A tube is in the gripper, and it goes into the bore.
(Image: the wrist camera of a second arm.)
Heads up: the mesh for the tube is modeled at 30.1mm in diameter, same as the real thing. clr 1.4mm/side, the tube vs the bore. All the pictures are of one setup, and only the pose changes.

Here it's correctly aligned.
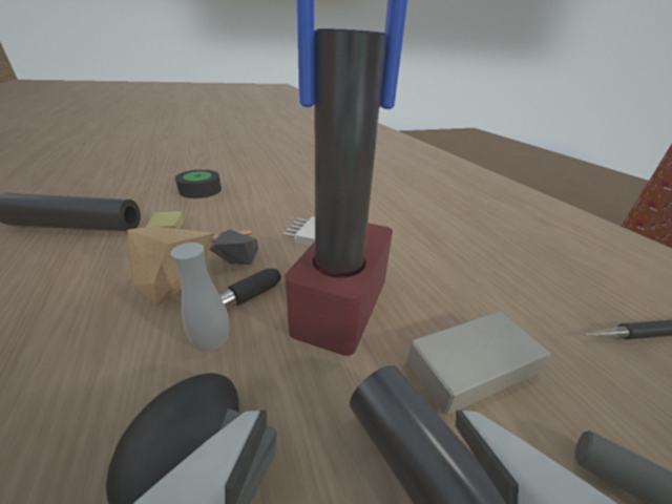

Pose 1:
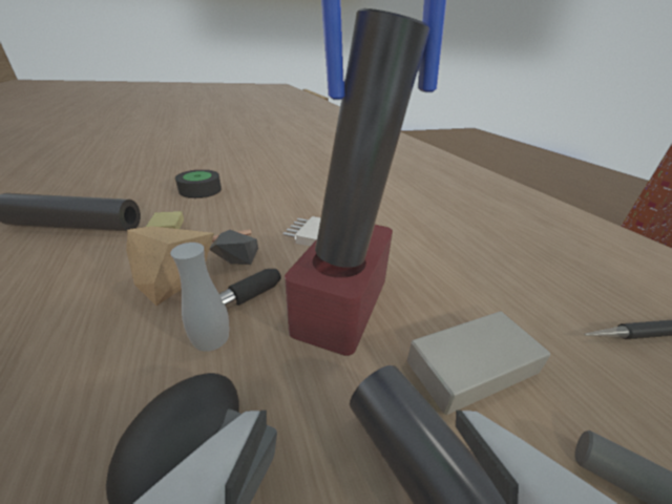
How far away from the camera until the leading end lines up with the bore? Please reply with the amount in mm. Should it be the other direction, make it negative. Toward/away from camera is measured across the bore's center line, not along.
+2.9
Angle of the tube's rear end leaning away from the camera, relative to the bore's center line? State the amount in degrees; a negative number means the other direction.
+1
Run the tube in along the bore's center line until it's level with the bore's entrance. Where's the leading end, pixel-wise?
[339, 264]

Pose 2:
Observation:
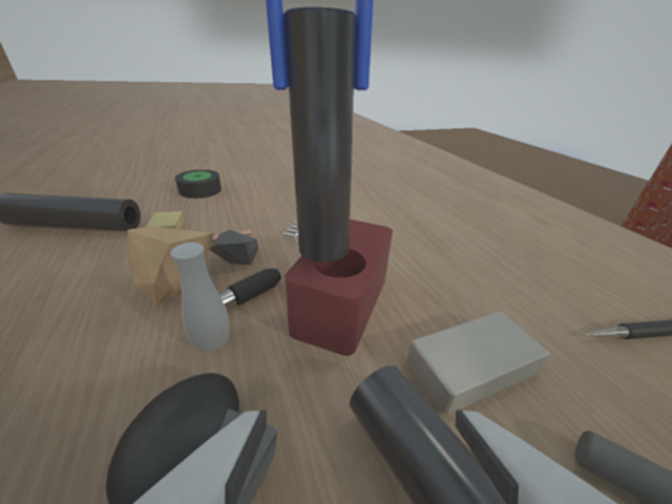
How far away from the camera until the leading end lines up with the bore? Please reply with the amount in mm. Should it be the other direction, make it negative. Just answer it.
-0.8
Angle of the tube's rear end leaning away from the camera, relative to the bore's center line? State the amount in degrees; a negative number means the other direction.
+3
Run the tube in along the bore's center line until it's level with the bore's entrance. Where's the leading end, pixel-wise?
[323, 260]
